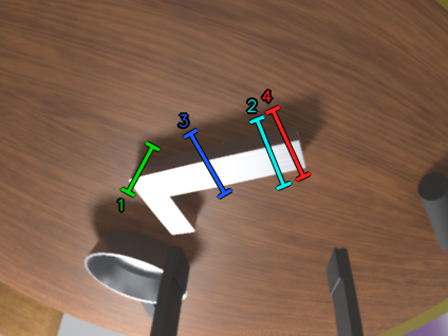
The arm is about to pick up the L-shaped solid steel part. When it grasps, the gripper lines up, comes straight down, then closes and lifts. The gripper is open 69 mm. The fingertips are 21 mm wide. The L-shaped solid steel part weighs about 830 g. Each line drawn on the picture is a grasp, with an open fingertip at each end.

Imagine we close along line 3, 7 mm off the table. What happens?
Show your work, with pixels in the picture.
Open fingertips: [190, 133] and [224, 193]
Way in: clear.
The fingers overlap it by 12 mm from their tips.
Width at the pads: 27 mm
Once gripped, the pads press on it head-on.
Weight: about 830 g
Center of mass: [199, 179], 16 mm horizontally from the middle of where it's gripped
The pads can hold that.
Answer: It's held firmly, and lifts cleanly.
